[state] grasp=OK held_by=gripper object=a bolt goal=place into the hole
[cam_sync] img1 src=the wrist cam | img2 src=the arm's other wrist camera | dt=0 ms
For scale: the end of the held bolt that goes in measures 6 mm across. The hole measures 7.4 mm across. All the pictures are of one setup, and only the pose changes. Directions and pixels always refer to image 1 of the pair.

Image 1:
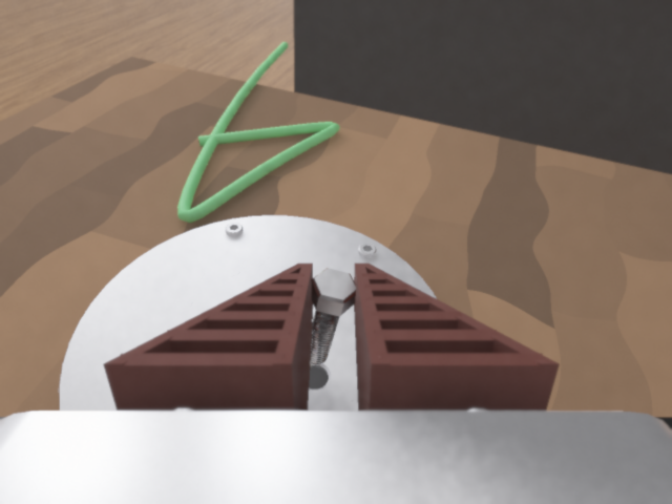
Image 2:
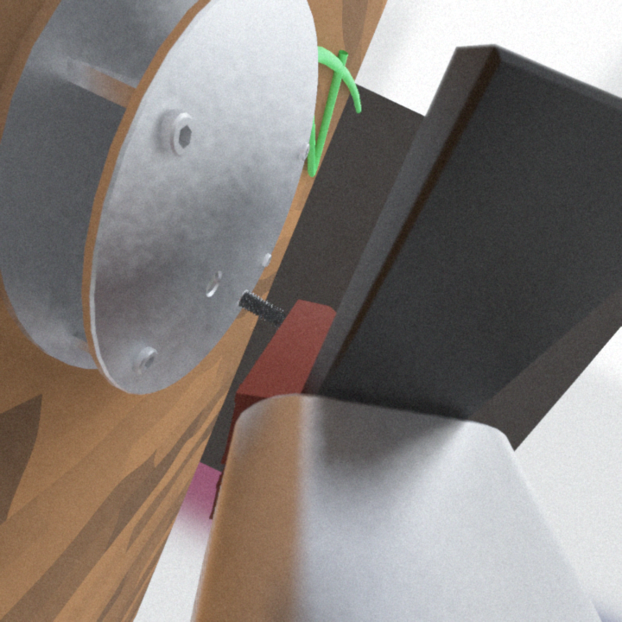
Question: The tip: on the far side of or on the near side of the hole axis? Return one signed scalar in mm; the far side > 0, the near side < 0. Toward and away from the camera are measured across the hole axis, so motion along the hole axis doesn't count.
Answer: 0.0

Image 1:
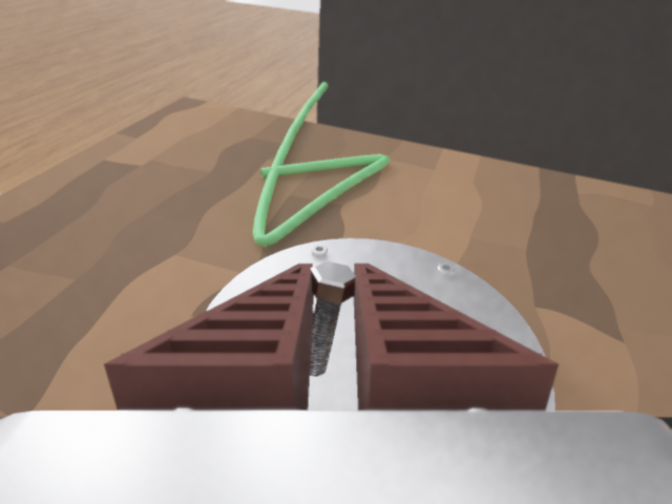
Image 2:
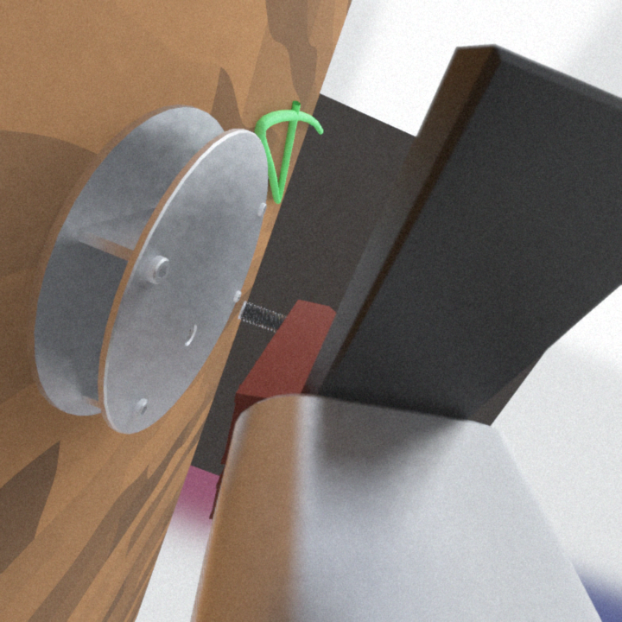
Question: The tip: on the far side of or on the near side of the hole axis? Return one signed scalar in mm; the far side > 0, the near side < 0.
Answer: -16.3

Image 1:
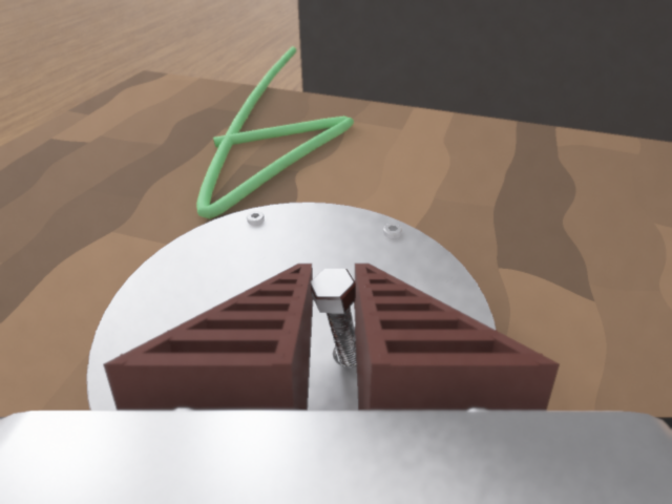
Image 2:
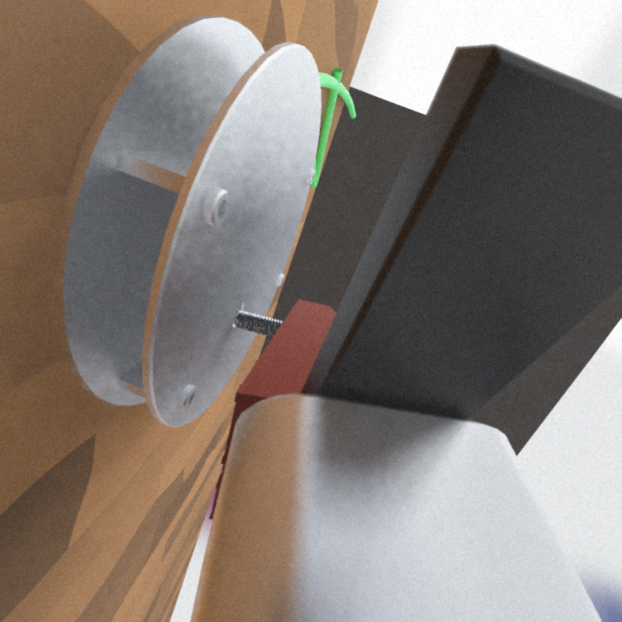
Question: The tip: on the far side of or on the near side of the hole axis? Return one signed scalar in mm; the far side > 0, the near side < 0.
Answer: -1.7

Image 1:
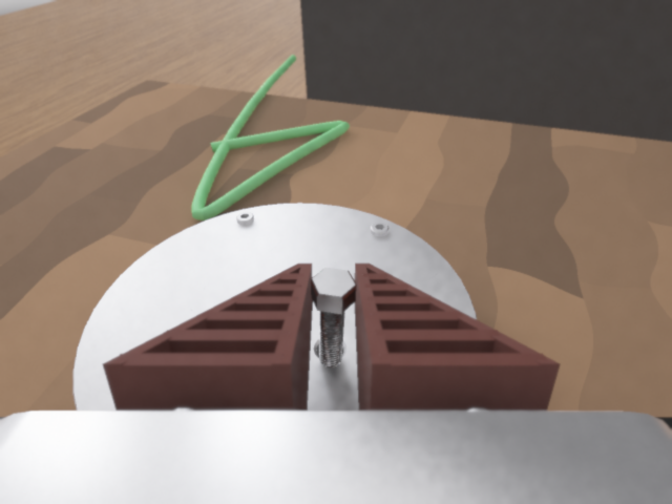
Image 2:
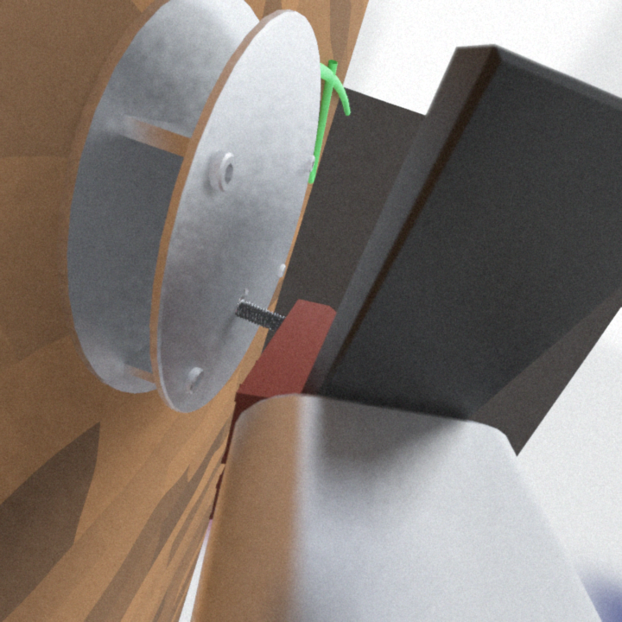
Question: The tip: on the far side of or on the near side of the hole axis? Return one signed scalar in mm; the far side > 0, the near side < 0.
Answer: -3.6

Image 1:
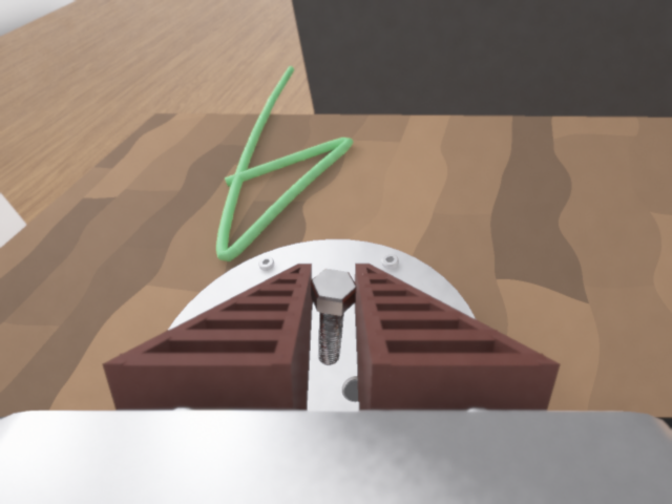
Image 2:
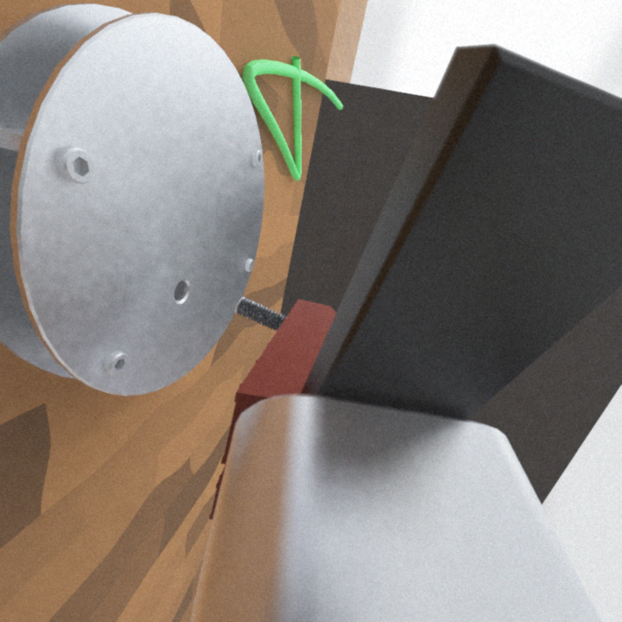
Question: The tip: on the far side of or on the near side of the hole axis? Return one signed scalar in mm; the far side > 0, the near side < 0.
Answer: -2.3

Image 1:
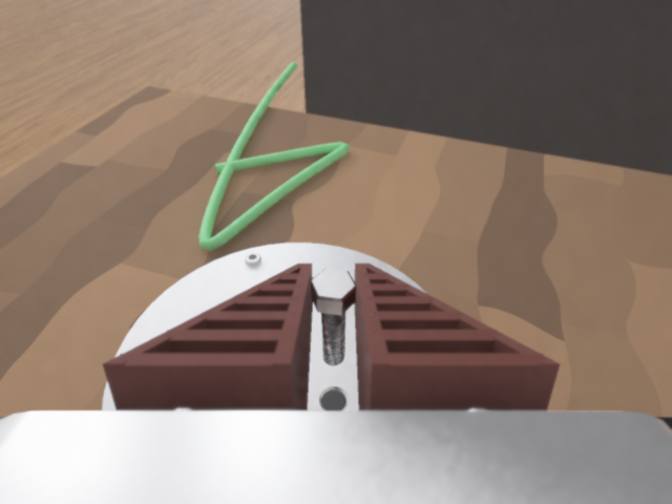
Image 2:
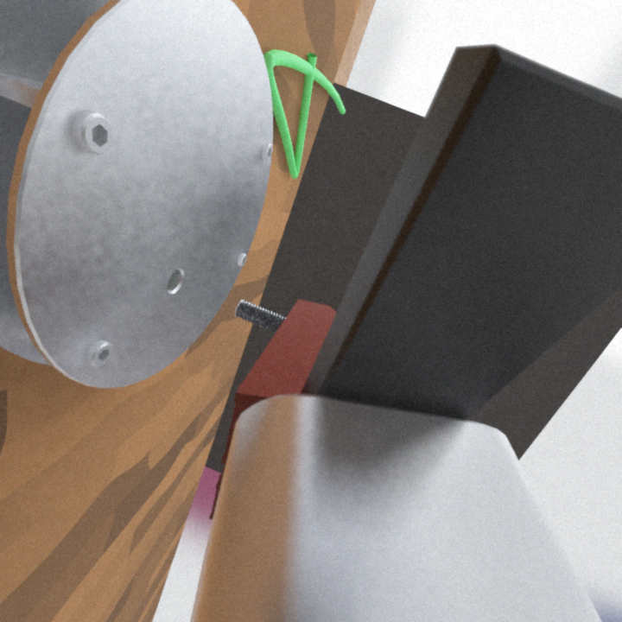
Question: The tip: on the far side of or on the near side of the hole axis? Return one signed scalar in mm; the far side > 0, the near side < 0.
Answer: 0.0
